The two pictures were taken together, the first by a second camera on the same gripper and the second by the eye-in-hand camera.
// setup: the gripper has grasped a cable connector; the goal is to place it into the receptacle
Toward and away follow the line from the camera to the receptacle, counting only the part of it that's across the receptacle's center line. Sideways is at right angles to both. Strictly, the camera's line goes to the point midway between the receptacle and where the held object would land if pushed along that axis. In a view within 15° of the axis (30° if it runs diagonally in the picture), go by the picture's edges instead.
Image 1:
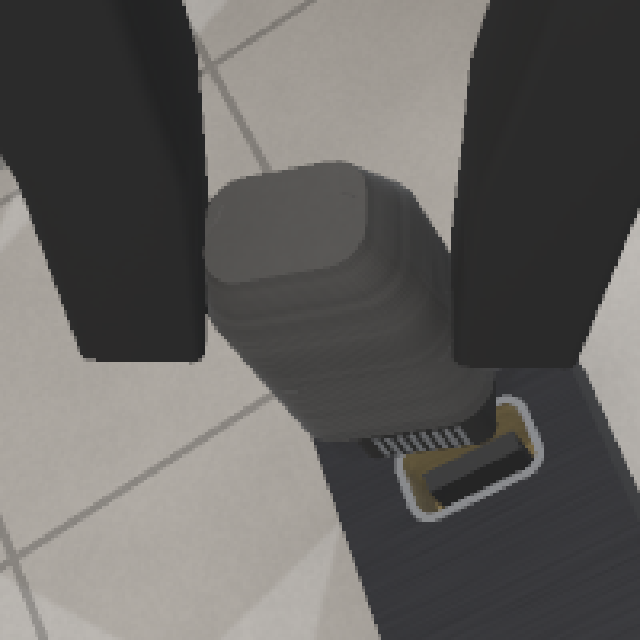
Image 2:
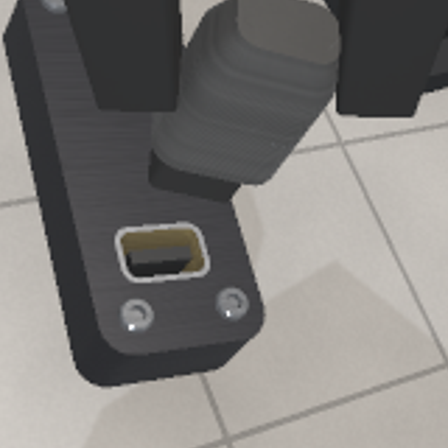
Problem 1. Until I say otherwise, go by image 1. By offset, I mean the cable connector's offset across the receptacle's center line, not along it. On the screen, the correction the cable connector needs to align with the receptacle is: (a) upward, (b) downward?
(a) upward
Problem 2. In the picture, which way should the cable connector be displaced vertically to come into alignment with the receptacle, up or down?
Up
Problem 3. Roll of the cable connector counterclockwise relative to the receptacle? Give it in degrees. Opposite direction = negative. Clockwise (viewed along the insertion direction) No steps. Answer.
-19
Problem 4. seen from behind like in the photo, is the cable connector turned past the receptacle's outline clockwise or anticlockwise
clockwise
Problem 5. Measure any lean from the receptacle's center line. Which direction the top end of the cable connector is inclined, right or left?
It is inclined to the right.
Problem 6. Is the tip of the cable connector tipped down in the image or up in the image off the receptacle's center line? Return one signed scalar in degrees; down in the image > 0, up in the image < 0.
0
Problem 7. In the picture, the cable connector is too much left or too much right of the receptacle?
Too much right
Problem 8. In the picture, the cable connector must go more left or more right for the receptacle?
More left
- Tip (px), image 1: [430, 415]
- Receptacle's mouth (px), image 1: [468, 458]
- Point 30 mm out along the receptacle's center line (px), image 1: [350, 320]
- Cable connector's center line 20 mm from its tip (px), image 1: [352, 312]
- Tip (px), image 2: [190, 174]
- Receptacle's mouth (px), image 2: [163, 252]
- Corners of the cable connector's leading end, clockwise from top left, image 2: [150, 144], [232, 162], [231, 205], [146, 187]
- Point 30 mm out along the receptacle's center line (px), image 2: [242, 149]
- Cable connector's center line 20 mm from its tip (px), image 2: [242, 95]
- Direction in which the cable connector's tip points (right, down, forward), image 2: [-0.39, 0.54, 0.75]
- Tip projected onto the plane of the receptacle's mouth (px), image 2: [150, 230]
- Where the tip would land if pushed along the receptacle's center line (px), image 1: [491, 486]
